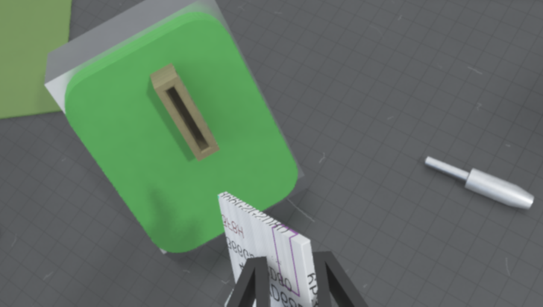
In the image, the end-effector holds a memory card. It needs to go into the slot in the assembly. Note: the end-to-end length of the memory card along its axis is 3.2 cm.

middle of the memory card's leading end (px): [230, 240]
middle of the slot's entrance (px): [188, 120]
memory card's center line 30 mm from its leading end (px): [308, 294]
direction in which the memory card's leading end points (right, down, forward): [-0.51, -0.20, 0.83]
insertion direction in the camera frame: [-0.24, -0.40, 0.88]
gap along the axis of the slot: 69 mm
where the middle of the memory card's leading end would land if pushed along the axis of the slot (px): [184, 121]
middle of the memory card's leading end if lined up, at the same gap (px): [236, 237]
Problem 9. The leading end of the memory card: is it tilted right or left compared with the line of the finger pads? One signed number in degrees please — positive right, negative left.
-32
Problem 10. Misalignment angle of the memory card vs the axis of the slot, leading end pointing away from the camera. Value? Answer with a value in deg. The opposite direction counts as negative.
4
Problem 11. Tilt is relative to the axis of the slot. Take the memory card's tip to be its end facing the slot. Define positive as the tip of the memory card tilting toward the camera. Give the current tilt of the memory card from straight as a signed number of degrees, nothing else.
-4
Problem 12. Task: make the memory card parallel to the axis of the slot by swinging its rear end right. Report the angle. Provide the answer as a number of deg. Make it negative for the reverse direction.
-19
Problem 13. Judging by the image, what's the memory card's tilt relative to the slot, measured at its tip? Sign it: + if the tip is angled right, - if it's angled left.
-19°
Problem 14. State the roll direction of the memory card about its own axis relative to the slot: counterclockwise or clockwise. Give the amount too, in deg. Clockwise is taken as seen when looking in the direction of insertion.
clockwise, 19°
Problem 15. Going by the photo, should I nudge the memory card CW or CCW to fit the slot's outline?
Nudge it 19° CCW.
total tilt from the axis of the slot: 20°
